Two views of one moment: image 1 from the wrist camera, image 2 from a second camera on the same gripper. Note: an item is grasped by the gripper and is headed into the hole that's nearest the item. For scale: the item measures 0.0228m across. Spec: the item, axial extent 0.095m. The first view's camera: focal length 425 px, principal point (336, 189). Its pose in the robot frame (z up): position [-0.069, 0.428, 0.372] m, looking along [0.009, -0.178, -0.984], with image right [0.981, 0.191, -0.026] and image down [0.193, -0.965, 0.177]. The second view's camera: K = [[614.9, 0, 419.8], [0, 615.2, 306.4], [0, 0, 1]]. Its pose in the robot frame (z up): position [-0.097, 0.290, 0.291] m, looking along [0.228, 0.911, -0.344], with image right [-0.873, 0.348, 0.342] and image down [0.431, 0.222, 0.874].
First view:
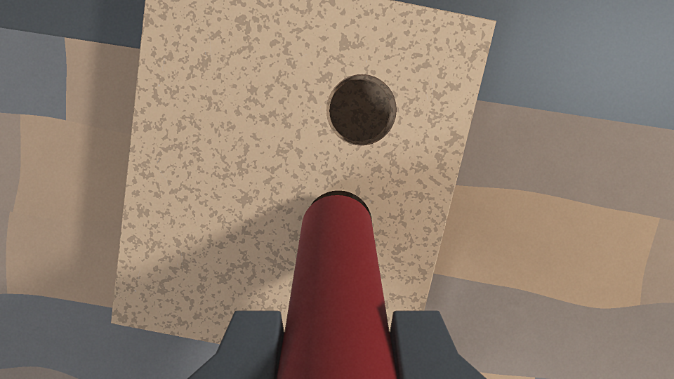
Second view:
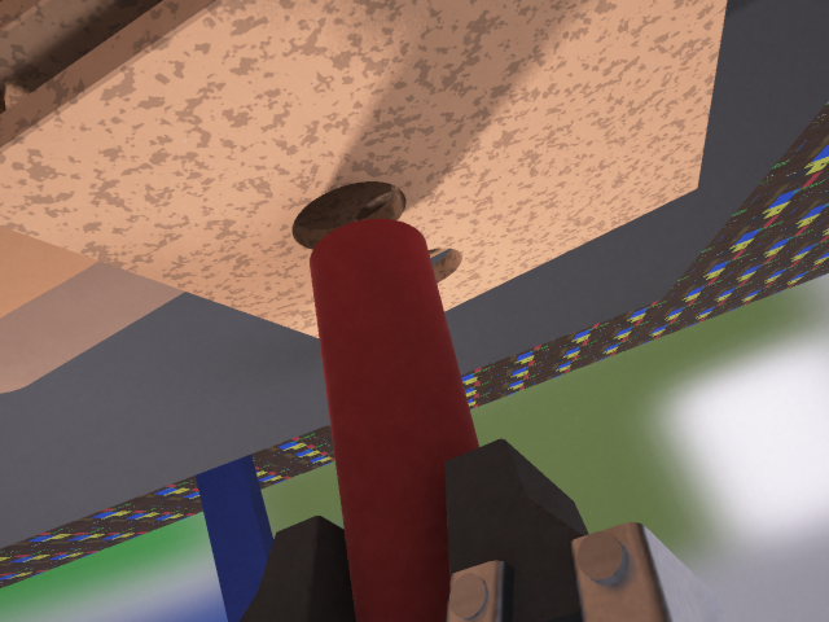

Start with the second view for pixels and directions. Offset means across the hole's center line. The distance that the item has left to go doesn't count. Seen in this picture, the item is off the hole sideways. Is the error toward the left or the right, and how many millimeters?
Toward the right, 1 mm
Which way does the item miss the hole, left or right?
right
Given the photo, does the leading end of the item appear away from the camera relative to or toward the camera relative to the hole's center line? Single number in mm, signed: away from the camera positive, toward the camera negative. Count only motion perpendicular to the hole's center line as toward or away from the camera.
1
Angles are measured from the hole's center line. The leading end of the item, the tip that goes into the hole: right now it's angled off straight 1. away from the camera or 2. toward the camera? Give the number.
1
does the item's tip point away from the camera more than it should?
yes
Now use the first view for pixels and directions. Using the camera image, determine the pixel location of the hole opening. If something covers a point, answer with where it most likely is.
(338, 223)
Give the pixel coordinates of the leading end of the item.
(337, 227)
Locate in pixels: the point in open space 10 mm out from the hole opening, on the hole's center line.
(337, 231)
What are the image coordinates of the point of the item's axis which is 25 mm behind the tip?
(337, 271)
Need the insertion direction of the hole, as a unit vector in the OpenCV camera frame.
[0.03, -0.18, 0.98]
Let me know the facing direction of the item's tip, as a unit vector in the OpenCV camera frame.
[0.00, -0.40, 0.92]
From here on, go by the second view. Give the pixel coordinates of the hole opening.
(350, 218)
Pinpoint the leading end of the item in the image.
(369, 258)
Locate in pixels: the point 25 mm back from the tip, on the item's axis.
(391, 373)
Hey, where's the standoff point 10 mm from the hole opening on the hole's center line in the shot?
(366, 261)
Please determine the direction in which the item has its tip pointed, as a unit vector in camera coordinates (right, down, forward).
[-0.20, -0.83, 0.52]
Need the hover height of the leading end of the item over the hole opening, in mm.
9
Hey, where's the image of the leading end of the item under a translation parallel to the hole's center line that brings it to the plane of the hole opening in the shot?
(354, 219)
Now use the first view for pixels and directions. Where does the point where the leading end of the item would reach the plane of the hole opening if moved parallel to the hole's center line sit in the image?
(337, 220)
